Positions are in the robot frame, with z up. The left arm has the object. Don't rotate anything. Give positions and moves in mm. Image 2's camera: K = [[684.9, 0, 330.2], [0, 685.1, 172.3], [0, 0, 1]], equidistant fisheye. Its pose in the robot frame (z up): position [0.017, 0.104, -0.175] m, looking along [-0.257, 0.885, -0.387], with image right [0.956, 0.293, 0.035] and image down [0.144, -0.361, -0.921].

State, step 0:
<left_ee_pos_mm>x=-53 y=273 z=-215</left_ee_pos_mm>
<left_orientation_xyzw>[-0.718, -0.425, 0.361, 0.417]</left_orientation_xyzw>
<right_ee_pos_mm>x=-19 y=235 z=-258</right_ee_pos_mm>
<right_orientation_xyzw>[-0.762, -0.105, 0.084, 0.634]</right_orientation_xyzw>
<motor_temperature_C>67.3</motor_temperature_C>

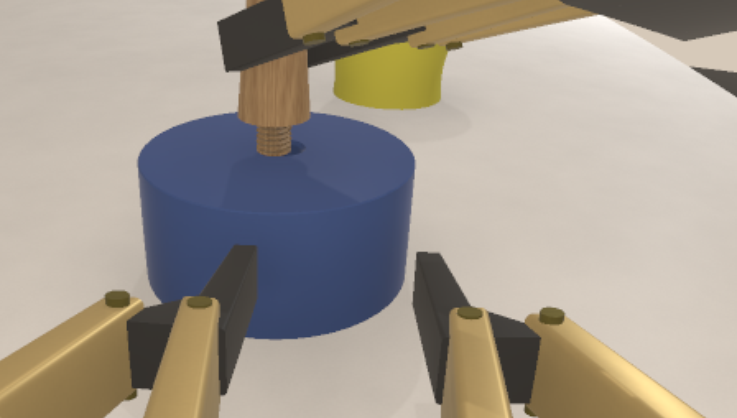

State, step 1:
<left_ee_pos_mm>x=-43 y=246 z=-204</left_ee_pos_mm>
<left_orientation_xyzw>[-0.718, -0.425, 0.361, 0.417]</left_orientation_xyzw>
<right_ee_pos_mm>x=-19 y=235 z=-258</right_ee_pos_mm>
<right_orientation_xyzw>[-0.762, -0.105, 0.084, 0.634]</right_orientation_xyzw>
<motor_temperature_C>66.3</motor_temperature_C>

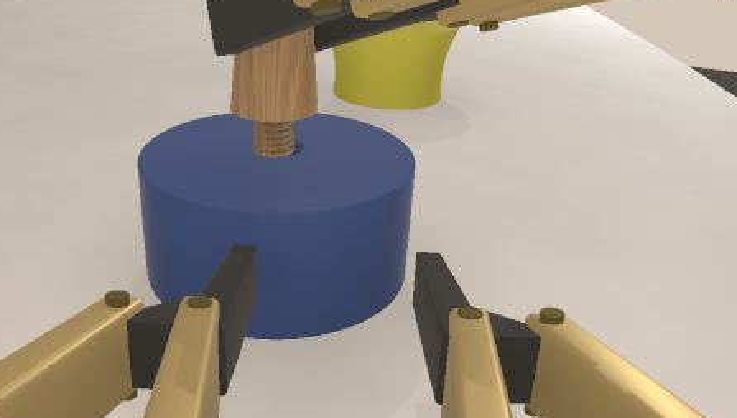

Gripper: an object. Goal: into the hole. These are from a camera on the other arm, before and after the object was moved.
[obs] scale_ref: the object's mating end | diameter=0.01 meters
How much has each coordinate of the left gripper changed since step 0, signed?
x=10 y=-27 z=11
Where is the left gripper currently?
x=-43 y=246 z=-204
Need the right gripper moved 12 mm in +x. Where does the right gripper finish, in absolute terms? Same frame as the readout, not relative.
x=-7 y=235 z=-258
